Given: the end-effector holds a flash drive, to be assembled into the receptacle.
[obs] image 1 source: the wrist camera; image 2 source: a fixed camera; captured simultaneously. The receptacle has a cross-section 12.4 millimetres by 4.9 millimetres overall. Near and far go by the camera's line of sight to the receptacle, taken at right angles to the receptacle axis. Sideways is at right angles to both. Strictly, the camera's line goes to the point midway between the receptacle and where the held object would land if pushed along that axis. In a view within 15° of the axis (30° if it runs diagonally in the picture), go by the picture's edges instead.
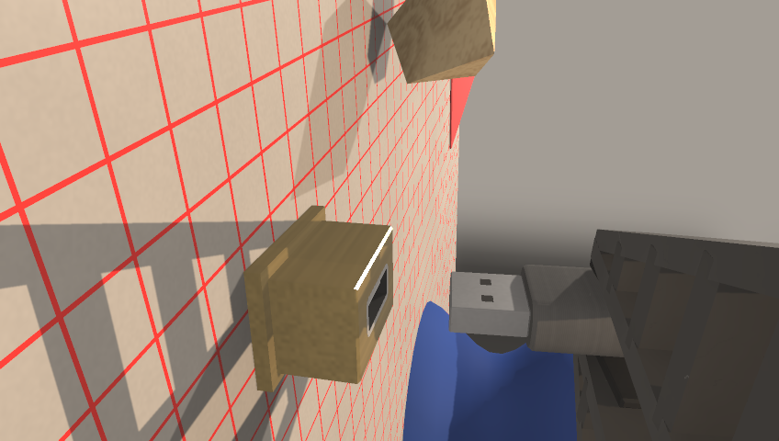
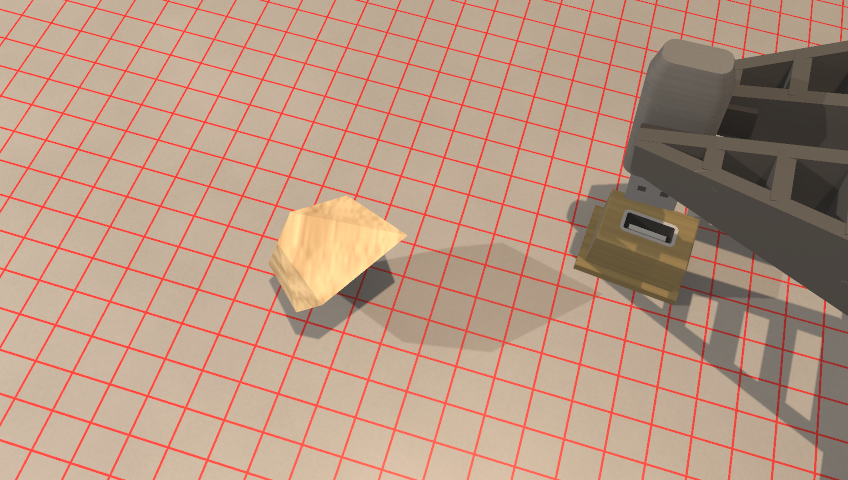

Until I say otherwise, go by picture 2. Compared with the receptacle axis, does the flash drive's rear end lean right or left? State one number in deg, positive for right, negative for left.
-6
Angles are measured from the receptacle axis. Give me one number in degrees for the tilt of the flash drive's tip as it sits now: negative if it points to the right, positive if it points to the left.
-6°
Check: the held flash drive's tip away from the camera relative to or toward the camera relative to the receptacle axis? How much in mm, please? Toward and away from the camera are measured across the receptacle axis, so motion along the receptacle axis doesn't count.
away, 0.3 mm
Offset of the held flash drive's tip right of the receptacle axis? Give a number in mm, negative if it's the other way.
-3.4
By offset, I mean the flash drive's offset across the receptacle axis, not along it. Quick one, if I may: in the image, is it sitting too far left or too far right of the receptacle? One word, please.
left
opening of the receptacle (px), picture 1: [378, 298]
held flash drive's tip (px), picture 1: [449, 300]
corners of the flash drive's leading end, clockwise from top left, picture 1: [450, 270], [450, 307], [448, 332], [449, 293]
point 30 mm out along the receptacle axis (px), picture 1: [573, 318]
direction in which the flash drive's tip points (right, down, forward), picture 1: [-0.99, -0.05, 0.10]
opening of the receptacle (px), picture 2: [649, 227]
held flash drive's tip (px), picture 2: [650, 197]
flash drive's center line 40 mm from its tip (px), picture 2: [688, 83]
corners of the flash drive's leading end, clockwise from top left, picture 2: [628, 184], [677, 197], [673, 212], [623, 198]
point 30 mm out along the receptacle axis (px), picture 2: [689, 161]
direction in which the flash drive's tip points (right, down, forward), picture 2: [0.05, 0.52, 0.85]
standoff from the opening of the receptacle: 11.1 mm
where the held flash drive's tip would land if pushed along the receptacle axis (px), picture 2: [637, 220]
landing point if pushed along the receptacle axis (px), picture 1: [382, 293]
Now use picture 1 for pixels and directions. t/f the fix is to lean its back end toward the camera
true
